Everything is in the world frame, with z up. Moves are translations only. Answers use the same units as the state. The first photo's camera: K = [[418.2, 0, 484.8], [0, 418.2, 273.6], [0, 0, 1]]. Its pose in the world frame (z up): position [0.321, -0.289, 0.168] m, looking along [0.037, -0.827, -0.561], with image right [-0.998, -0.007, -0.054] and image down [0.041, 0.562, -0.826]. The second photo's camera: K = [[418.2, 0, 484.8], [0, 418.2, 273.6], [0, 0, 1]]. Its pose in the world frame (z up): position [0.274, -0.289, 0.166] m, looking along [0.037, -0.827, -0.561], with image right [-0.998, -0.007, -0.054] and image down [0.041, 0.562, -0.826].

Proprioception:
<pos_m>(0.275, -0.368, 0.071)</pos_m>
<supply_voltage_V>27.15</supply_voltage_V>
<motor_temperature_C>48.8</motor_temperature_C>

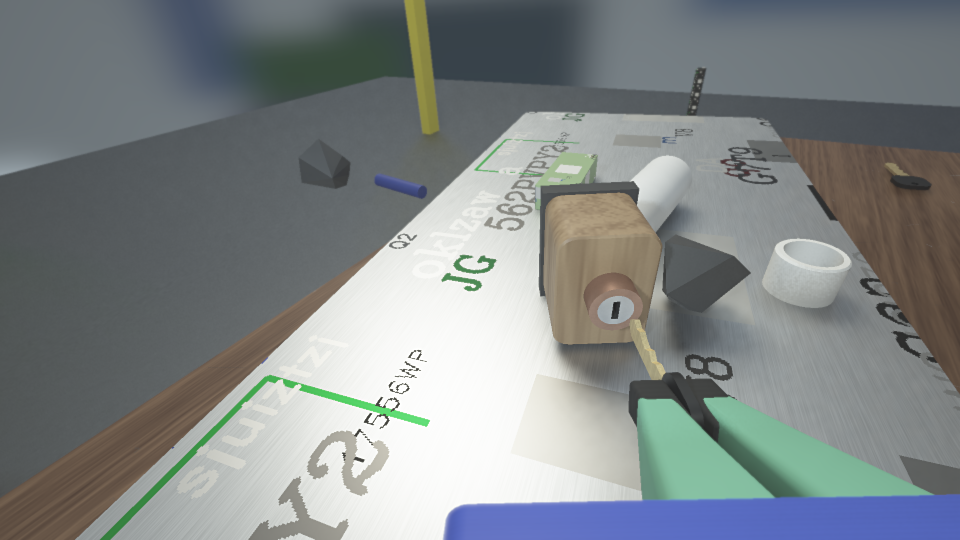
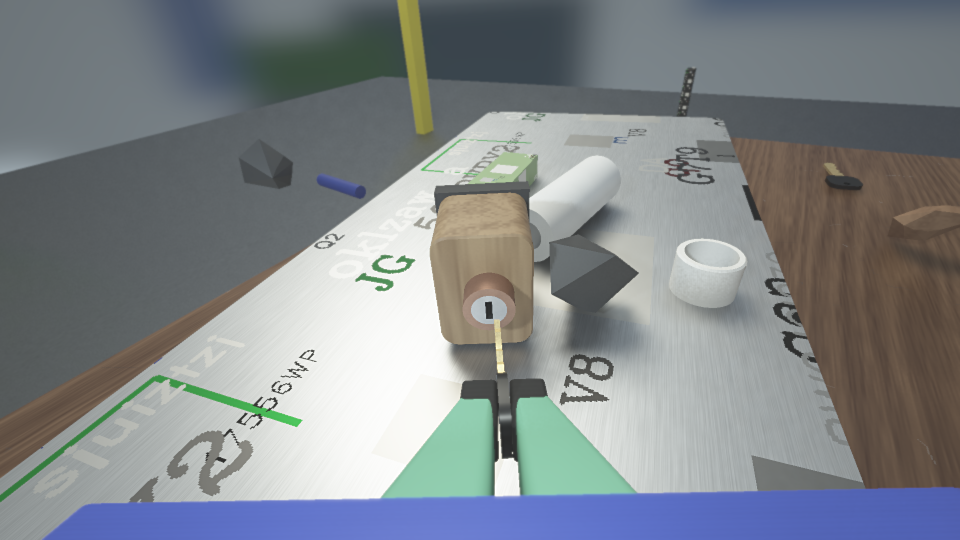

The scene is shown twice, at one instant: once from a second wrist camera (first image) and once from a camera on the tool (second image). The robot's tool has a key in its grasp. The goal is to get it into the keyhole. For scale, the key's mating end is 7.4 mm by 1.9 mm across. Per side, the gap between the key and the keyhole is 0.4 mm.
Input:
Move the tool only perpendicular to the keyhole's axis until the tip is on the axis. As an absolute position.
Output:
(0.278, -0.368, 0.068)
